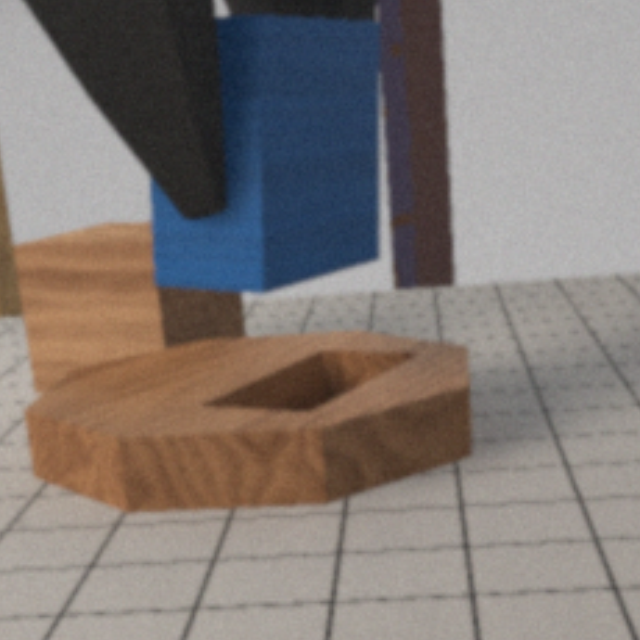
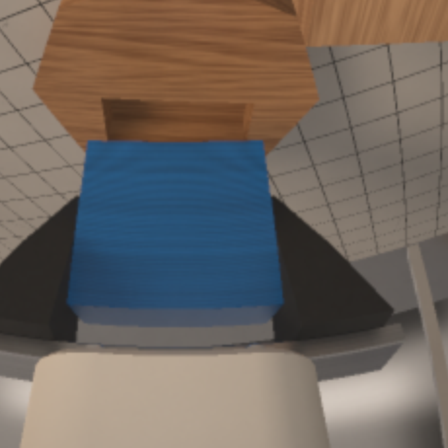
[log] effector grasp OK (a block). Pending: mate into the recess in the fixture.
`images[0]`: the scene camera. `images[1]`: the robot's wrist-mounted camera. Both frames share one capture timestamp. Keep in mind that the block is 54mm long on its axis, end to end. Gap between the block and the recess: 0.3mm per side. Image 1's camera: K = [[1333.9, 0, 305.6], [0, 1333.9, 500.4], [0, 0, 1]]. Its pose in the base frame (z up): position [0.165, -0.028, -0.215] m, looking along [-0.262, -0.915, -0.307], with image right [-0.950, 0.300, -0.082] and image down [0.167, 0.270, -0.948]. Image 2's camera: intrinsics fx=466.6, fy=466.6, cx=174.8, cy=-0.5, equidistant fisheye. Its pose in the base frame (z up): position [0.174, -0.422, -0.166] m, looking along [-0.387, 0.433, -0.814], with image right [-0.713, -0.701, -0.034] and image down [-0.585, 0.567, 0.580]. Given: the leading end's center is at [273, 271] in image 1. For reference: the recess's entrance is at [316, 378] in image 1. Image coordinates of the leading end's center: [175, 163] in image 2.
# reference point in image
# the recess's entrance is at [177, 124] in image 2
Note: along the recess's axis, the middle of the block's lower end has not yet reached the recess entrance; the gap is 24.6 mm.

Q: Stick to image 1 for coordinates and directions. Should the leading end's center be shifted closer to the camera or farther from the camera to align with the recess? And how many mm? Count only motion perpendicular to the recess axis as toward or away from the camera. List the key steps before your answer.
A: Image 1: leading end at [273, 271], recess at [316, 378]
Image 2: leading end at [175, 163], recess at [177, 124]
Let g be the gap along the axis, d the offset away from image 1's camera, and s the offset to the right in image 1
s ≈ -7.9 mm
In image 1 it looks 25.0 mm out along the axis: 0.98 g + 0.22 d = 25.0
In image 2 it looks 0.0 mm across the axis (right is positive): 0.86 d + 0.51 s = 0.0
Solving: g = 24.5 mm, d = 4.7 mm
Final answer: 4.7 mm closer
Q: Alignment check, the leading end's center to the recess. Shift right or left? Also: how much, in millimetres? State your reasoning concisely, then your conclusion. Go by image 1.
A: Leading end at [273, 271], recess at [316, 378]
Gap along the axis ≈ 24.6 mm
Pushed straight in, it lands at [282, 376]
Its miss has a component of 33.6 px left
Scale that way ≈ 4.28 px/mm
Offset = 33.6 / 4.28 = 7.9 mm
Final answer: 7.9 mm right
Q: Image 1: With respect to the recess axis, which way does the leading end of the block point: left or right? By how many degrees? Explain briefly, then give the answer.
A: Leading end at [273, 271]
50 mm back along its center line: [269, 41]
If it were straight, that would be at [252, 42]
The difference has a component of 16.3 px right
At about 4.59 px/mm, that's 16.3 / 4.59 = 3.6 mm
Its rear end leans asin(3.6 / 50) = 4° that way, so its leading end points left
Final answer: 4° left
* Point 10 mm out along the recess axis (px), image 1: [313, 335]
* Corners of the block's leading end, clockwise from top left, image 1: [154, 285], [281, 253], [379, 259], [263, 293]
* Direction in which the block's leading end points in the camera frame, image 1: [0.01, 0.95, 0.31]
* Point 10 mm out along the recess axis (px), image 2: [176, 145]
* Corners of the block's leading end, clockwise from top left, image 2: [87, 140], [263, 140], [252, 180], [98, 180]
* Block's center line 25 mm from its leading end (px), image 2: [175, 229]
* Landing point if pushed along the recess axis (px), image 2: [177, 109]
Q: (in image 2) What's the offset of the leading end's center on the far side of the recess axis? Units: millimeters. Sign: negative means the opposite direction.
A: -9.1
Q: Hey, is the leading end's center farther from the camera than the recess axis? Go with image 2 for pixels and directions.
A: No
